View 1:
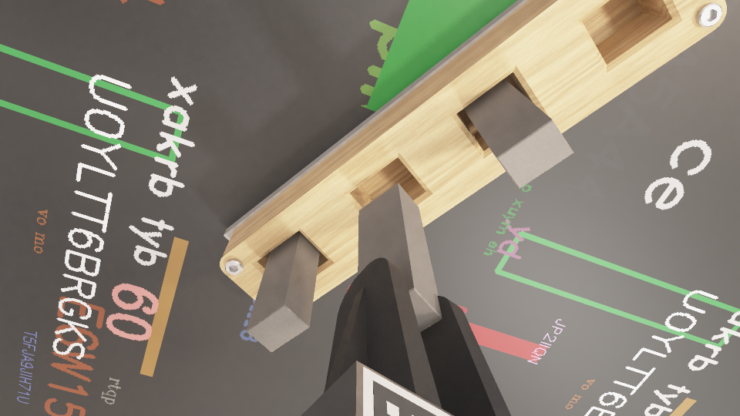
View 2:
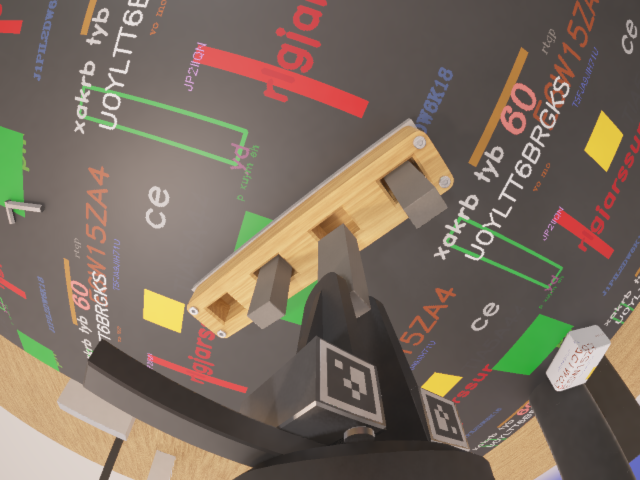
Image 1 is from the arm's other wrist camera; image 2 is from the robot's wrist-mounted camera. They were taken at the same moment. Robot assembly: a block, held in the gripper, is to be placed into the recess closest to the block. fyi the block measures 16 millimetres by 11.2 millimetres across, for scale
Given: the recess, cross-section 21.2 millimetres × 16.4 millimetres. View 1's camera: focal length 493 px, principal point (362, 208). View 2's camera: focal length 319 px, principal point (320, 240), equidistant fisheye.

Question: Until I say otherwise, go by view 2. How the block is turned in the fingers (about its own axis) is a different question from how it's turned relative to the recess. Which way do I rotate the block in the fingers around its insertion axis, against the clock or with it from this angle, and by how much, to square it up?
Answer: Against the clock, 13.7°
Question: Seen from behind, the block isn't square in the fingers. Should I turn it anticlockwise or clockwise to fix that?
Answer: anticlockwise
